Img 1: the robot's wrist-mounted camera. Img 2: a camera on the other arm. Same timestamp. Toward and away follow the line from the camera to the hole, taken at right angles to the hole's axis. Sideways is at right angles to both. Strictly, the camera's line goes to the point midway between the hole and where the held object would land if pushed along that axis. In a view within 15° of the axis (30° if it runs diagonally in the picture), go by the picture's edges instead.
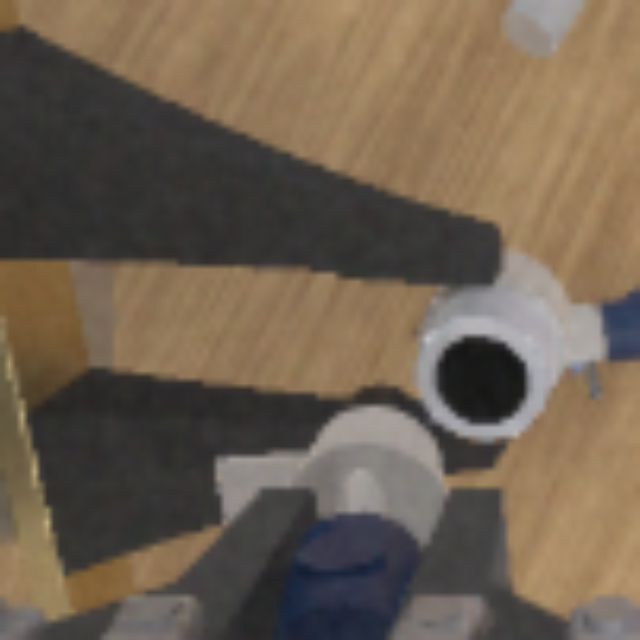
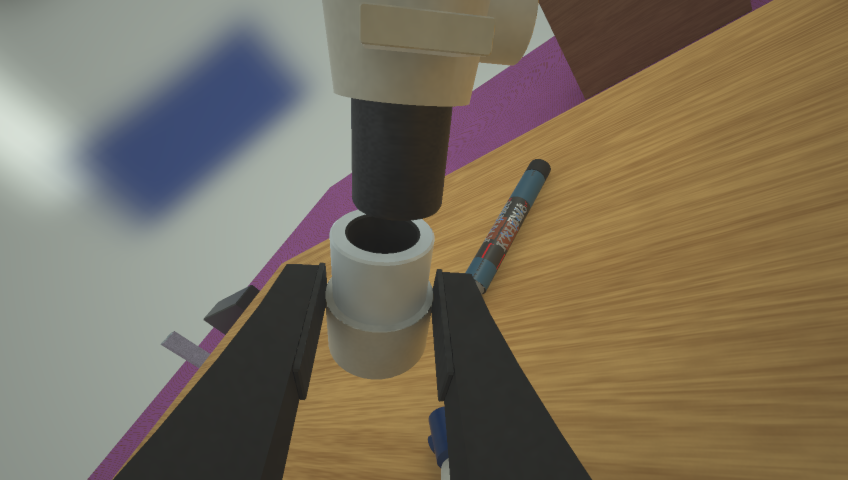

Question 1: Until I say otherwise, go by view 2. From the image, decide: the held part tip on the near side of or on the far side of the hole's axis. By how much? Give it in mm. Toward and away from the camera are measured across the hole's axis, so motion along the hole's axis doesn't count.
12 mm to the near side
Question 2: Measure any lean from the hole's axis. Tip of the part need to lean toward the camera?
No
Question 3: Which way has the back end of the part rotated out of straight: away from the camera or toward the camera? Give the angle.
Away from the camera, 7°
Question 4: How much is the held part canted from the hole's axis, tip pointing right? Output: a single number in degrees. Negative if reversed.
1
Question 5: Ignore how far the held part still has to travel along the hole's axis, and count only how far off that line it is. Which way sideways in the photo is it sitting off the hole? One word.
right
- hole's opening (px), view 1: (481, 381)
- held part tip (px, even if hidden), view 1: (382, 424)
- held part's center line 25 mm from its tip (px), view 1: (370, 506)
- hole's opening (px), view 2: (383, 231)
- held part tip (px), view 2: (397, 203)
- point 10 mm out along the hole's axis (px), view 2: (385, 179)
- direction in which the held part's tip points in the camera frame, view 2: [-0.08, 0.89, 0.45]
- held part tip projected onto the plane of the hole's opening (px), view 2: (392, 273)
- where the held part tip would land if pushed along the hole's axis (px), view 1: (398, 390)
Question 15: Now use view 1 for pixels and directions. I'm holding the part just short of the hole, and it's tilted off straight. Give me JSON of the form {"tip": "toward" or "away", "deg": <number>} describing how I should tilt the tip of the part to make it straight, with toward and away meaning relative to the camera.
{"tip": "toward", "deg": 4}
